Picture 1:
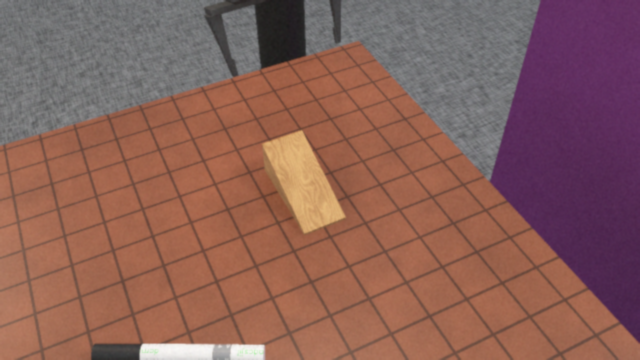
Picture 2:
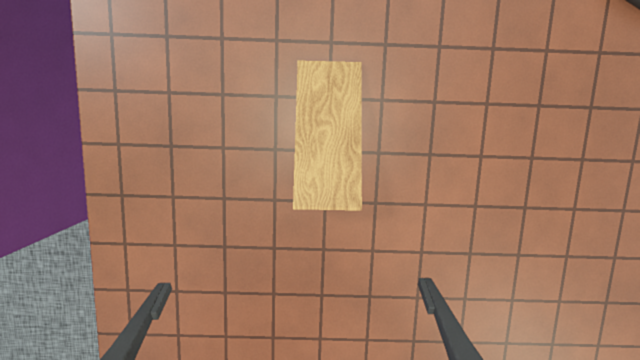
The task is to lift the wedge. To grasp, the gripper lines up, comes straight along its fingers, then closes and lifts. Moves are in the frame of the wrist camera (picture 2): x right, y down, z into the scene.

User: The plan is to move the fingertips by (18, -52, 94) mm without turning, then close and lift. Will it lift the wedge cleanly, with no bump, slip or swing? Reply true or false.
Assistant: true

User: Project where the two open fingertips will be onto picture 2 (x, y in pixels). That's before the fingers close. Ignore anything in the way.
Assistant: (254, 168) and (405, 166)

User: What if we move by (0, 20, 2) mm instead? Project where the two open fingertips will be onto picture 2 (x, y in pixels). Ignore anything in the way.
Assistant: (173, 329) and (416, 324)

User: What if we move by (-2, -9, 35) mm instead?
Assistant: (197, 247) and (396, 243)

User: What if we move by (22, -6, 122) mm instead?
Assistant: (267, 230) and (402, 228)
